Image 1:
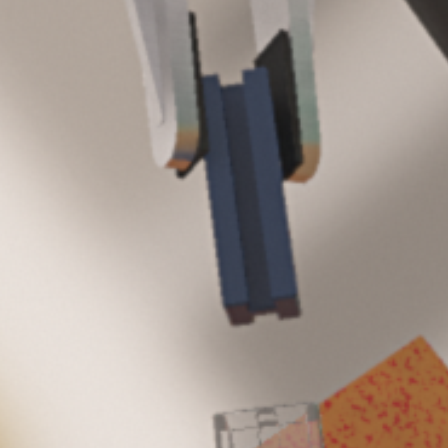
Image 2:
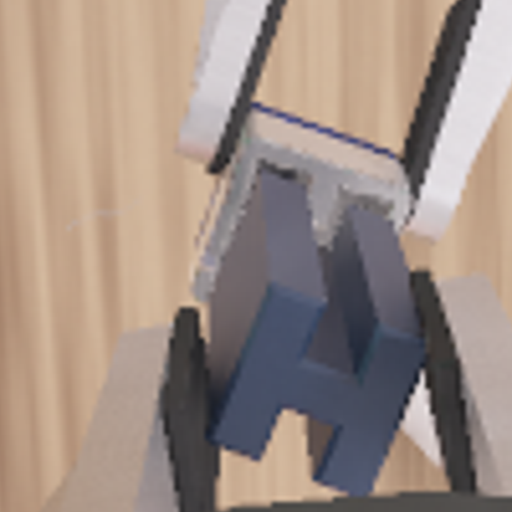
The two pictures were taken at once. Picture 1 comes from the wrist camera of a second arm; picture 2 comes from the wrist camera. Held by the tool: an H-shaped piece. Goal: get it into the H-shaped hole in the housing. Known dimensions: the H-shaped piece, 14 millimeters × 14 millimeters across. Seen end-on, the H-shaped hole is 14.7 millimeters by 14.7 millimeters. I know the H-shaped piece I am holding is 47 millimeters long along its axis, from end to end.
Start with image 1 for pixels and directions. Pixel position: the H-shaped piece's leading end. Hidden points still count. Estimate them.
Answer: (263, 312)

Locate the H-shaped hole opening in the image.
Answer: (267, 417)

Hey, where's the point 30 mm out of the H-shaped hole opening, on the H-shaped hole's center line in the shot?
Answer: (249, 266)

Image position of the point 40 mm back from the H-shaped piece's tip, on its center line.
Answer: (237, 118)

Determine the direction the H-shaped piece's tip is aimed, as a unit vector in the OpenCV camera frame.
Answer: [0.13, 0.97, -0.18]

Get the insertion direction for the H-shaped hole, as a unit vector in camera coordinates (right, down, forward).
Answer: [0.12, 0.97, -0.19]

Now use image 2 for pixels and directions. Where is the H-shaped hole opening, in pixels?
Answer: (301, 246)

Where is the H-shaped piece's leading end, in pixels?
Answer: (299, 258)

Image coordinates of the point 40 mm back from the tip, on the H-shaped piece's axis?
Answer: (316, 371)

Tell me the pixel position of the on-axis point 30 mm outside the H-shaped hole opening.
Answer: (308, 316)

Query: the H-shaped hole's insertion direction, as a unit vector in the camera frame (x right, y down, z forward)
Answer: [-0.08, -0.18, 0.98]

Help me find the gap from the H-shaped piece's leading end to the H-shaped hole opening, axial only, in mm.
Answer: 19.6 mm

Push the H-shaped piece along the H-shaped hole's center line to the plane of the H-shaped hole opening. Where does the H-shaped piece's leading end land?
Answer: (296, 216)

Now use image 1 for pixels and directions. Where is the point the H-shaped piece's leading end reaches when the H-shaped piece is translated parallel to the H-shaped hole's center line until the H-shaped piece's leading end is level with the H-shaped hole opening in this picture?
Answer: (275, 413)

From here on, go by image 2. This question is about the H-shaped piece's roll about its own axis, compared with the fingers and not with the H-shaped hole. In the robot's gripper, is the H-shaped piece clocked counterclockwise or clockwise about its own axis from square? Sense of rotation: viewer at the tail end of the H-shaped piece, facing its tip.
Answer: Clockwise

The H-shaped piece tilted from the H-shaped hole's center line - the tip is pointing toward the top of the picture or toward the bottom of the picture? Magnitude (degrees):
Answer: 0 degrees

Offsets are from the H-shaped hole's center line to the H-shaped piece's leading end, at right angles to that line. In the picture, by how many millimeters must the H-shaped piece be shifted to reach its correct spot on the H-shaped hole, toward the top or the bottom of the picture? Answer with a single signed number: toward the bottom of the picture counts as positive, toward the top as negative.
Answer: +3.2 mm

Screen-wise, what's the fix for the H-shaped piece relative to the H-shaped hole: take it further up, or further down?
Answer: Take it further down on the screen.

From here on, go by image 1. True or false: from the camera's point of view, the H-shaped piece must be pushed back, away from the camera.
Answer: True

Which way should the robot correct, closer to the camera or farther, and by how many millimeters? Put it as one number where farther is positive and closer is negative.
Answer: +2.8 mm

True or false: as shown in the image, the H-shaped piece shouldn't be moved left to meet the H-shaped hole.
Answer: False

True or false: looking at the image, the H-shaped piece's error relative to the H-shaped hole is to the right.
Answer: True
